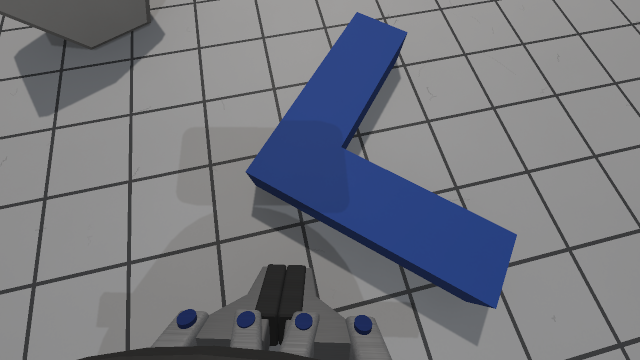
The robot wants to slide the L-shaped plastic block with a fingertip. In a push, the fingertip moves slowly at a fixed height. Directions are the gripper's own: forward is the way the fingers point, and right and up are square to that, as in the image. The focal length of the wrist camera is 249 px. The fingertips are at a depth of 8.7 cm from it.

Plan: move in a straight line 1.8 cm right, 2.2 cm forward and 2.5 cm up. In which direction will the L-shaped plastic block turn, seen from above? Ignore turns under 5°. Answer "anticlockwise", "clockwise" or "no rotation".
no rotation

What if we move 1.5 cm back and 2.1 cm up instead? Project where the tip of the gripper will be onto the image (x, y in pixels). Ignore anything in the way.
(278, 257)
